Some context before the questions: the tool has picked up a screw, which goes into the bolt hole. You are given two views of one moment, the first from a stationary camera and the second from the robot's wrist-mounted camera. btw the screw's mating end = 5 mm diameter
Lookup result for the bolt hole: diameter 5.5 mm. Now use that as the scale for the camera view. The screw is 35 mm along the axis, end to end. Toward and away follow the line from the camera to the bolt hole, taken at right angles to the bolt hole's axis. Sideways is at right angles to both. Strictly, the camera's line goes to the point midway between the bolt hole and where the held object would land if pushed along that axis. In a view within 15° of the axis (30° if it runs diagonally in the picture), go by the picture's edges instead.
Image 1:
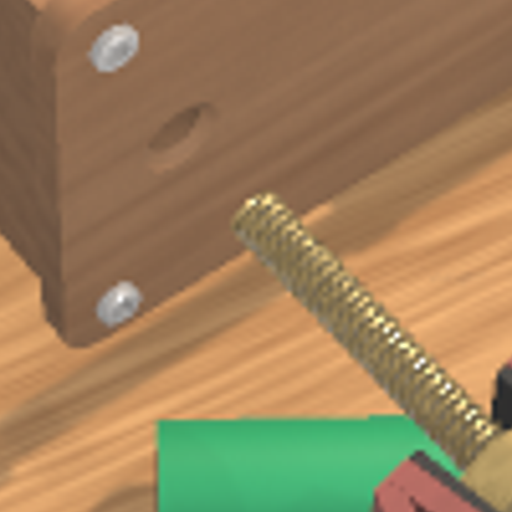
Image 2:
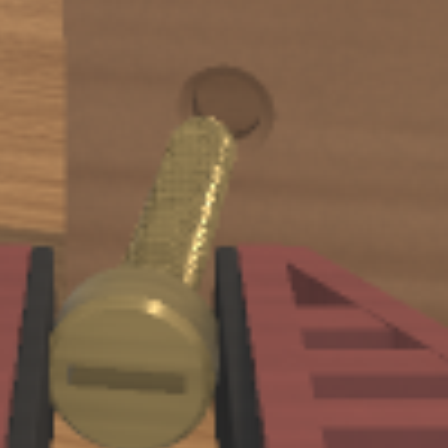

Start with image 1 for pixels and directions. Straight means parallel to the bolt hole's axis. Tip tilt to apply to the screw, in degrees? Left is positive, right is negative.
-2°
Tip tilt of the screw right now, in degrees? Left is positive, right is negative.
+2°
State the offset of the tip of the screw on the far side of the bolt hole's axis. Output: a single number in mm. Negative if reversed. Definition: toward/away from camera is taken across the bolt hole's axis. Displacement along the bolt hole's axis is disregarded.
-1.0
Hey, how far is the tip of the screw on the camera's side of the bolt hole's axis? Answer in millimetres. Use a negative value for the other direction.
1.0
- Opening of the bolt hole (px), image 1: (181, 137)
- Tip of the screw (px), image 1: (252, 211)
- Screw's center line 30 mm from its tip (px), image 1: (489, 457)
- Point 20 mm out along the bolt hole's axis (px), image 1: (325, 296)
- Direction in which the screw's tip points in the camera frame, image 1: [-0.60, -0.65, 0.48]
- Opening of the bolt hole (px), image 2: (225, 113)
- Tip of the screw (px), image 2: (203, 147)
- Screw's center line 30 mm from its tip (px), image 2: (141, 335)
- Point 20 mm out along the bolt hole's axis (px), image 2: (183, 213)
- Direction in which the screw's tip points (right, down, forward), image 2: [0.15, -0.26, 0.95]
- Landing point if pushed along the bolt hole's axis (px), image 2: (222, 100)
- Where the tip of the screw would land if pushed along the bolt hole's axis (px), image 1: (179, 131)
